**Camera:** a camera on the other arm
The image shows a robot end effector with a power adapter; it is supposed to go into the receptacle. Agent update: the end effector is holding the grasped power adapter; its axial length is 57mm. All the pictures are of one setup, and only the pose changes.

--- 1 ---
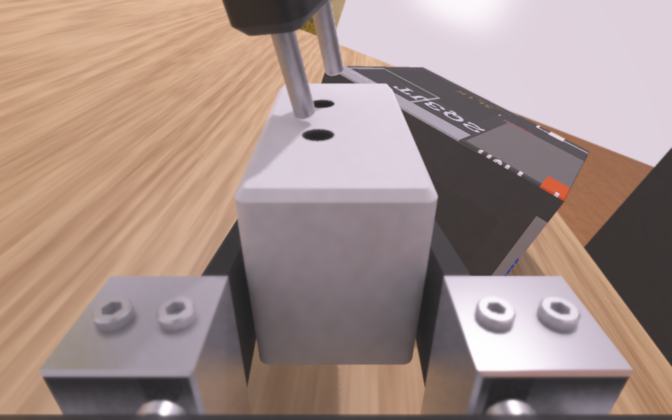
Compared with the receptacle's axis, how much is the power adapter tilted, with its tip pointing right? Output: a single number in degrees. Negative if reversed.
+12

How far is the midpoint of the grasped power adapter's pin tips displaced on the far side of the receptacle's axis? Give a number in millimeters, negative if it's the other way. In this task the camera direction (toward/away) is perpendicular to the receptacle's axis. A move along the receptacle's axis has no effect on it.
+6.5

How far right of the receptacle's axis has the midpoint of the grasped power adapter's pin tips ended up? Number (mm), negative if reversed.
+0.4

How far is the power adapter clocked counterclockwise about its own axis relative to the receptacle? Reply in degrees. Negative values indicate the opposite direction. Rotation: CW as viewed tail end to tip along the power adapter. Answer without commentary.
-19
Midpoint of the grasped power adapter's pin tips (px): (321, 92)
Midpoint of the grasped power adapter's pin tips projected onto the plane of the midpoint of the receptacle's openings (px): (321, 108)
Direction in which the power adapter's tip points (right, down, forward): [0.19, 0.73, 0.65]
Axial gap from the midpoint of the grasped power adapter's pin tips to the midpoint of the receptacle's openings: 3.5 mm

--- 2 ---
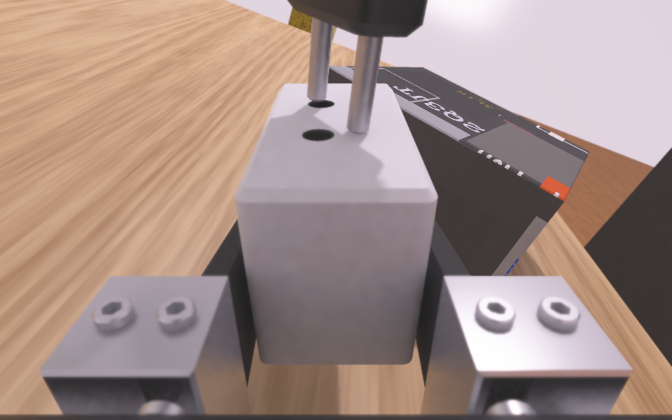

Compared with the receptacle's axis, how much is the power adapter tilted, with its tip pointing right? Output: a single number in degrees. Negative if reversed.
-6

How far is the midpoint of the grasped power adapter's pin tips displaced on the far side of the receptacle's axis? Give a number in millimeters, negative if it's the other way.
+0.2

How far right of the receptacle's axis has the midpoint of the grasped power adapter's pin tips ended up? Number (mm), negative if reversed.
+3.2

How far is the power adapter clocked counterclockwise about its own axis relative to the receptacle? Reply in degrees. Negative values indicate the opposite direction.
+27
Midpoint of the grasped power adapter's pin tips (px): (335, 113)
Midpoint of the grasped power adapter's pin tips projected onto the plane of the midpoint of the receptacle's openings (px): (335, 117)
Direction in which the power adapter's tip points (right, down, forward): [-0.11, 0.84, 0.53]
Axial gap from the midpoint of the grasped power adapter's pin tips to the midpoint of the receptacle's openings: 0.8 mm

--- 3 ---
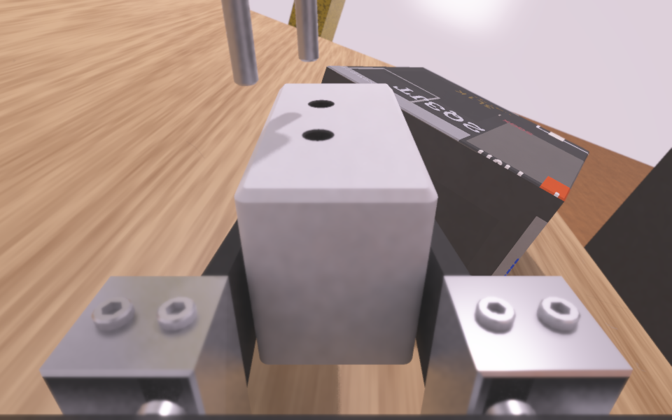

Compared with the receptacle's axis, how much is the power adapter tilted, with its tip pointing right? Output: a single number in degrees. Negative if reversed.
+1

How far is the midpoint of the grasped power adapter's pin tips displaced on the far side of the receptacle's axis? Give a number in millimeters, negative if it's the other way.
+1.1

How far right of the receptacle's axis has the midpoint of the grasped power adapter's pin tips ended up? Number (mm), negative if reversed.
-7.5

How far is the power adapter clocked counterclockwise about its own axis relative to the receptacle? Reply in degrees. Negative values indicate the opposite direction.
-33
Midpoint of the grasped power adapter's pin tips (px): (280, 70)
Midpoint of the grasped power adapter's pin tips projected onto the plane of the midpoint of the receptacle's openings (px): (283, 117)
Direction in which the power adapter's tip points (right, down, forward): [0.02, 0.83, 0.56]
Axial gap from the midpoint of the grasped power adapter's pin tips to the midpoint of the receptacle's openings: 9.5 mm

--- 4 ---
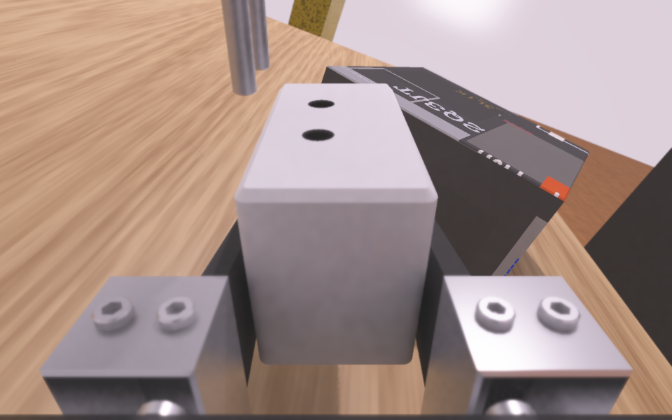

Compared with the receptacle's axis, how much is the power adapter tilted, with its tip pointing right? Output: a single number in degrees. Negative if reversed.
0

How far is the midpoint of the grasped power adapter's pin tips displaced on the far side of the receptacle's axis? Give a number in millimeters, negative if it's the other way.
+2.8

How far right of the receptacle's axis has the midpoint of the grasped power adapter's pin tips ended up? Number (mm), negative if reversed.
-13.0

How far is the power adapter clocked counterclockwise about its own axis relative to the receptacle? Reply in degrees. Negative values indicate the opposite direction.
+1
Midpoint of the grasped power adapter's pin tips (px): (253, 79)
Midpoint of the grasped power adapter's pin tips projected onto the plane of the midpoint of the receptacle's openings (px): (257, 115)
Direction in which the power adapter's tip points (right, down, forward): [-0.01, 0.85, 0.53]
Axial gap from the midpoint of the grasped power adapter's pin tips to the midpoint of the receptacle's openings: 7.5 mm

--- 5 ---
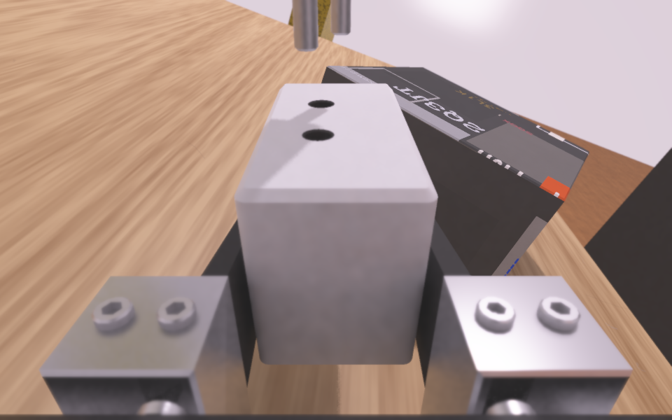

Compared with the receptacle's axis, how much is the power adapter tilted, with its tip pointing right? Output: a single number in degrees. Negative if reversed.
0

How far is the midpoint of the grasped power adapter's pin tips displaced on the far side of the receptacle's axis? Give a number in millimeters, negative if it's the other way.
+5.6

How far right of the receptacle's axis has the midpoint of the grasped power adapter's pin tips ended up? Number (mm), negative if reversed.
+1.4

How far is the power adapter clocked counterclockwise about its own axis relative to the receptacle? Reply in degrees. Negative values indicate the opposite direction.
-20
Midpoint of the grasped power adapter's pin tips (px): (325, 41)
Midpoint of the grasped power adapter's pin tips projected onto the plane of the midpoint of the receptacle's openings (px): (326, 109)
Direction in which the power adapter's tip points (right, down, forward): [0.00, 0.85, 0.53]
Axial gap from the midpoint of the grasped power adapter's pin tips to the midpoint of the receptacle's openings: 14.0 mm

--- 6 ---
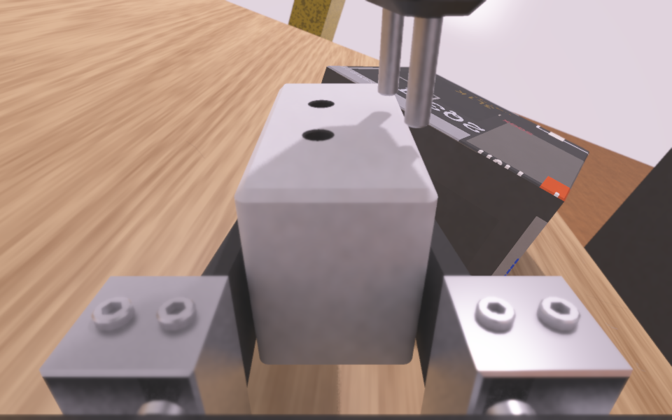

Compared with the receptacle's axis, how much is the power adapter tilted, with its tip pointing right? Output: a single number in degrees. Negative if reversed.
0

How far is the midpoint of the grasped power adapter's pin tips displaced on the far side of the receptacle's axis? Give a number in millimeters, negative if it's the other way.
-3.6

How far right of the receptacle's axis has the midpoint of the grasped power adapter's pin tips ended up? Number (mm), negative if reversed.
+16.2

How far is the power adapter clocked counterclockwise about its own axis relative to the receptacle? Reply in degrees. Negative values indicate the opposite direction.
+9
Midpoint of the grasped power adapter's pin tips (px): (400, 107)
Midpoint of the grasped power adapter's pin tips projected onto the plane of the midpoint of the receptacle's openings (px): (398, 125)
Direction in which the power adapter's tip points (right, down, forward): [0.00, 0.85, 0.53]
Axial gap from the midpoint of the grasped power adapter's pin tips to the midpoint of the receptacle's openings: 3.6 mm

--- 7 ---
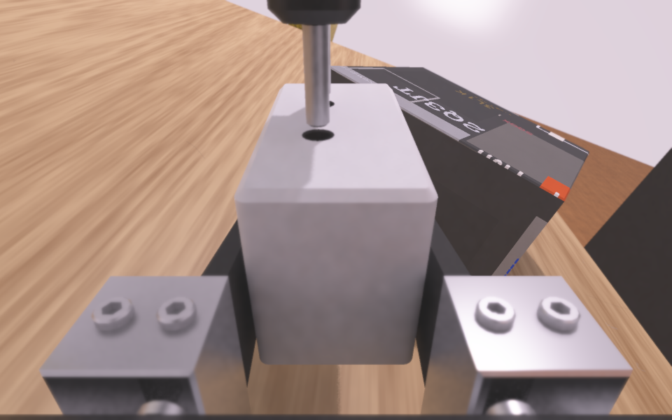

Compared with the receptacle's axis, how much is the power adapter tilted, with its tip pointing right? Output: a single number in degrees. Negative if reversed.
0

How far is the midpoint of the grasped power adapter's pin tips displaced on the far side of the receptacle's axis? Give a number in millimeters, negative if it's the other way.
0.0

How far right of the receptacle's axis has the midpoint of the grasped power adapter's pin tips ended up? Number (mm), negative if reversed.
0.0

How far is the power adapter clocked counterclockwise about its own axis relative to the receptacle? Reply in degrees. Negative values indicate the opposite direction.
0
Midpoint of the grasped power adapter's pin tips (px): (319, 108)
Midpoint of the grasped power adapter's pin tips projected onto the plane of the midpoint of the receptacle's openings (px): (319, 117)
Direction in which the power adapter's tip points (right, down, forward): [0.00, 0.85, 0.53]
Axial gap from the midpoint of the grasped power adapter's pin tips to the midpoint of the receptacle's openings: 2.1 mm
